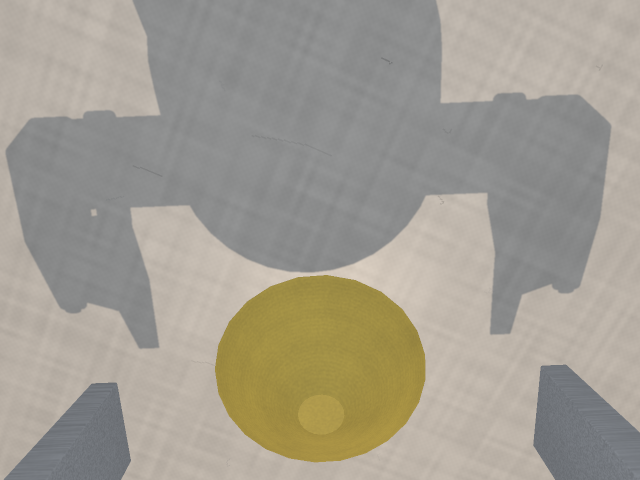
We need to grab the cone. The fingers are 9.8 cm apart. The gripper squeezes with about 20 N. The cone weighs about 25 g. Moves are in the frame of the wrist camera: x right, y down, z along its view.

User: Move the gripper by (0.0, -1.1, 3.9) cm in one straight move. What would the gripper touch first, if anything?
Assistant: The table
